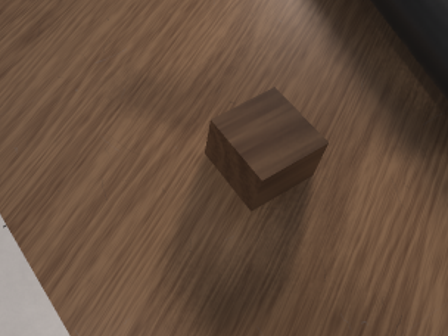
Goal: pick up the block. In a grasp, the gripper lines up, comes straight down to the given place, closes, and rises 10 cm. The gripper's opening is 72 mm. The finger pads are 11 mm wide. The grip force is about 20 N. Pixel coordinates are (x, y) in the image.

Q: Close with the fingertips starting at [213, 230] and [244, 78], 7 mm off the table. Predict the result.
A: It slips out as the fingers close.
